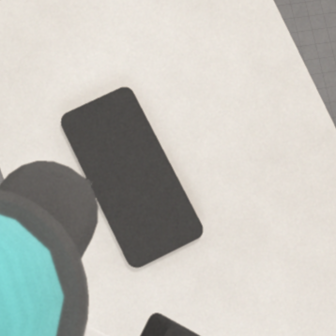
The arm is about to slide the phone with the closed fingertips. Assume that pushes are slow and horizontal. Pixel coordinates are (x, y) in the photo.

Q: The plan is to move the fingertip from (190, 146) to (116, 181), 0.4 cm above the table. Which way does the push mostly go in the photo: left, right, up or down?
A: left

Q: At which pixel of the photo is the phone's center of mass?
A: (130, 174)

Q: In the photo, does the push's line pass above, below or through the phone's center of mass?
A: Through it

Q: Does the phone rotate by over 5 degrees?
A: No.
